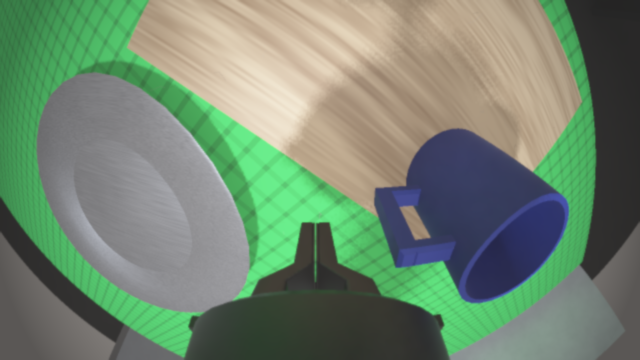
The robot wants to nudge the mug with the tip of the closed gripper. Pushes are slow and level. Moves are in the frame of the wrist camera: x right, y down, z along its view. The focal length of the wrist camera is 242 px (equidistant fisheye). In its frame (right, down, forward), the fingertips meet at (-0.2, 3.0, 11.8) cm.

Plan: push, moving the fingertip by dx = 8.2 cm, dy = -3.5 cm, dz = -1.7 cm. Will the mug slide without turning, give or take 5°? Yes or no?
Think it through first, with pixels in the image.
The push goes from (315, 240) to (482, 170).
In the image, it goes mostly right.
The center of mass is at (468, 204). Projected to the push's height, it's at (480, 218).
The push's line passes above the center of mass.
Pushing right, above the center of mass, turns it clockwise.
Answer: No
